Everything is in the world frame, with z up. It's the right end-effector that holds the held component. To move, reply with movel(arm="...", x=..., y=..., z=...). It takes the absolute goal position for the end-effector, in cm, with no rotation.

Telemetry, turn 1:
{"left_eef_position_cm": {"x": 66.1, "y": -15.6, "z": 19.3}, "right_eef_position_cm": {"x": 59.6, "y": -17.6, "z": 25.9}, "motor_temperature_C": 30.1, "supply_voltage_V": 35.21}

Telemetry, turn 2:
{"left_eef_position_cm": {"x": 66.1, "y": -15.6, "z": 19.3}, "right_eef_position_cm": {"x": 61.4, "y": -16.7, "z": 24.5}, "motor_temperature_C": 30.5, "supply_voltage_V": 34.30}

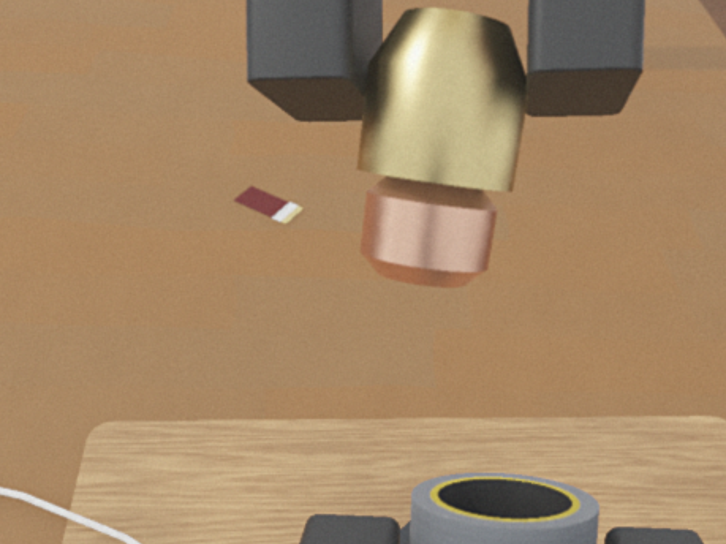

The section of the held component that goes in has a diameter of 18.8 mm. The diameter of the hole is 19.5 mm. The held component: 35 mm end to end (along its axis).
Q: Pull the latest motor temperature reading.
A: 30.5 C

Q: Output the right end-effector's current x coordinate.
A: 61.4 cm

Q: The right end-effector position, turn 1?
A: {"x": 59.6, "y": -17.6, "z": 25.9}
